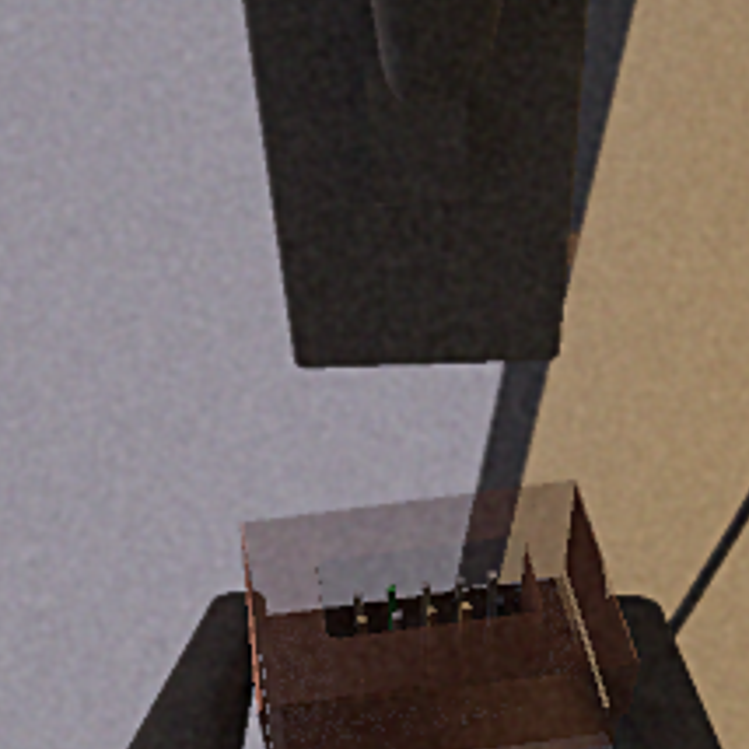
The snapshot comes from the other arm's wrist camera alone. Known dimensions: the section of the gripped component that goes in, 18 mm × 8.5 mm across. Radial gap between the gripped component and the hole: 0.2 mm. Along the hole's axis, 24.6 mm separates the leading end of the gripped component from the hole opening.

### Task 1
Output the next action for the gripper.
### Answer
Twist the gripped component 9° counterclockwise, as seen from its tail end. Shift the gripped component 2.2 mm closer to the camera. Then slide it straight in.
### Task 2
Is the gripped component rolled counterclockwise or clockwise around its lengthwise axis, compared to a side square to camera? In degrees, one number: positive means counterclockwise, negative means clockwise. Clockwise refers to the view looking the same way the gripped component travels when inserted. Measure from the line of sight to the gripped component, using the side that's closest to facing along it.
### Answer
-1
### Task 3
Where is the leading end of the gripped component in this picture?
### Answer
x=425, y=328
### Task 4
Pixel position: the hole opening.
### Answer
x=428, y=585
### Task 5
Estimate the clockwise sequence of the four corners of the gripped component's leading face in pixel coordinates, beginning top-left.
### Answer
x=301, y=296, x=552, y=287, x=560, y=363, x=293, y=372
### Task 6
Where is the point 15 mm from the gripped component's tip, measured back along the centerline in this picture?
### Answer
x=419, y=116
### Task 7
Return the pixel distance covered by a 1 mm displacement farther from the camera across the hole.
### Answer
8.8
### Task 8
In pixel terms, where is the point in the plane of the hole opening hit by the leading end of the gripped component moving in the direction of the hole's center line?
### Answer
x=428, y=566
